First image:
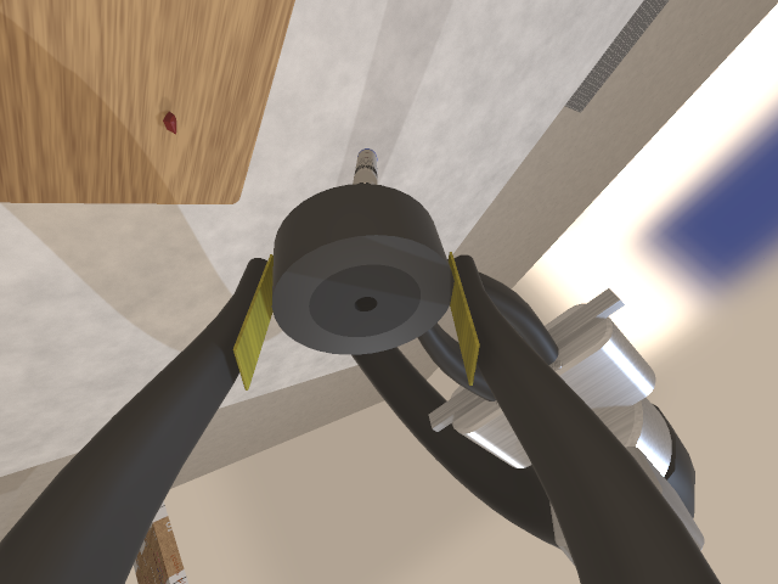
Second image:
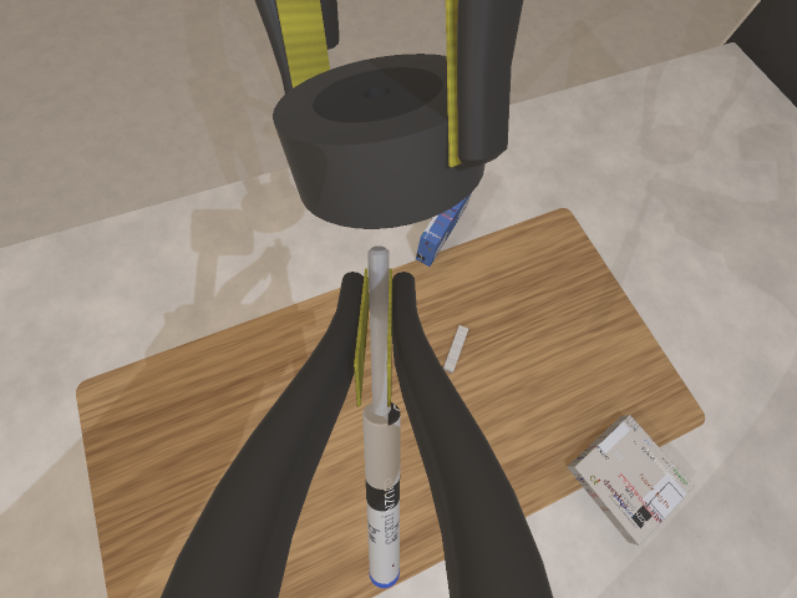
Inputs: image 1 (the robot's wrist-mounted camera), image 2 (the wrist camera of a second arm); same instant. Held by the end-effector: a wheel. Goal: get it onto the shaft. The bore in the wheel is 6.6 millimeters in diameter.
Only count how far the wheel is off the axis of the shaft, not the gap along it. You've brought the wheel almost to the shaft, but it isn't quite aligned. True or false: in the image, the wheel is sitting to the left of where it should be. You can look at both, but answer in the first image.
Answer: True
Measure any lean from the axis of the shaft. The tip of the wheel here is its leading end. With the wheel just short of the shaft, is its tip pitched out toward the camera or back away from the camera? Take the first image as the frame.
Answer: Out toward the camera
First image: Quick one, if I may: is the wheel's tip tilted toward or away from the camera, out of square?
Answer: Toward
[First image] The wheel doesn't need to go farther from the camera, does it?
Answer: Yes, it does.
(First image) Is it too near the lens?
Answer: Yes
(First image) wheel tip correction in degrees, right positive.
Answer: 10
